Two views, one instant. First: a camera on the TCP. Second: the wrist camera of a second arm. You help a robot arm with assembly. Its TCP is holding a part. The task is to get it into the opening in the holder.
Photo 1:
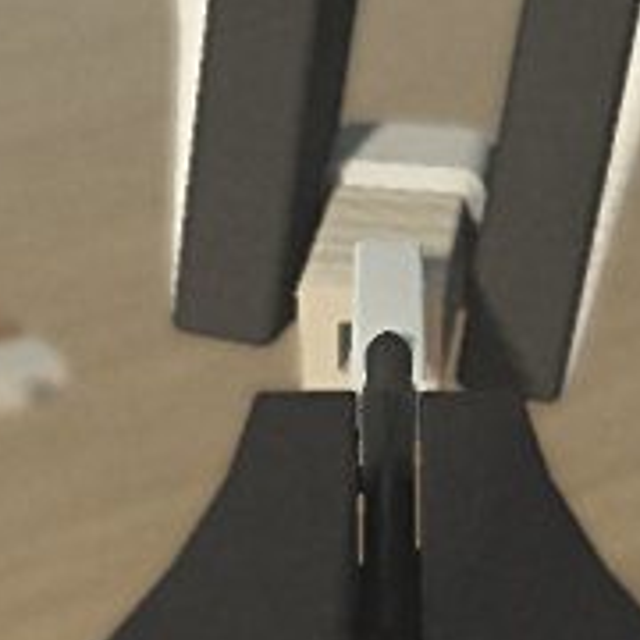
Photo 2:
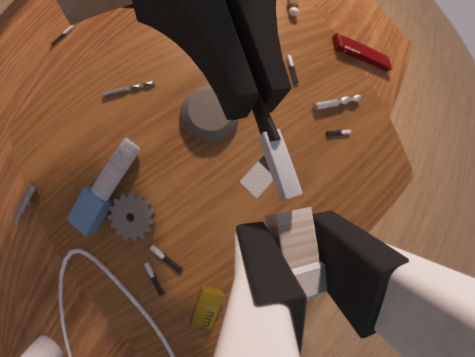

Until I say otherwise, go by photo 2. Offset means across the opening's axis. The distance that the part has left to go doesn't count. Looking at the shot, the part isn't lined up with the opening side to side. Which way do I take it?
Left

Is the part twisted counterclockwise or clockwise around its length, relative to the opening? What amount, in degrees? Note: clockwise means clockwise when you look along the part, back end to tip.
0°

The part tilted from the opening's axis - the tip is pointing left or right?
right

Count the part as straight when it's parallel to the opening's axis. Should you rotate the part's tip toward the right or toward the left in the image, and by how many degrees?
Toward the left, 8°

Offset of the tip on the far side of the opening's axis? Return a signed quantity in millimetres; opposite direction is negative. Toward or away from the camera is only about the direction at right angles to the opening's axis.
-9.9

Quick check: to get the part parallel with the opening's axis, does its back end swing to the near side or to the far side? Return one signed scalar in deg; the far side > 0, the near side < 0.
4

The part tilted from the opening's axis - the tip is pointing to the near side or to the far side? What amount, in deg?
far side, 4°
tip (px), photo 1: (388,268)
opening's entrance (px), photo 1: (369,350)
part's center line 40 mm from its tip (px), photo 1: (388,638)
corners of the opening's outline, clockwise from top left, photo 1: (336,320), (402,325), (402,380), (338,374)
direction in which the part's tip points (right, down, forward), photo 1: [0.00, -0.64, 0.77]
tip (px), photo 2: (291,197)
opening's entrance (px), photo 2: (287,211)
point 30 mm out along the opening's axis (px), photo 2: (268,121)
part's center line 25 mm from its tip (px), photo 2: (260,112)
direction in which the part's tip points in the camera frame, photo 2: [0.30, 0.94, -0.15]
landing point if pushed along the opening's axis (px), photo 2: (293,210)
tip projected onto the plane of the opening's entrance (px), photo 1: (395,246)
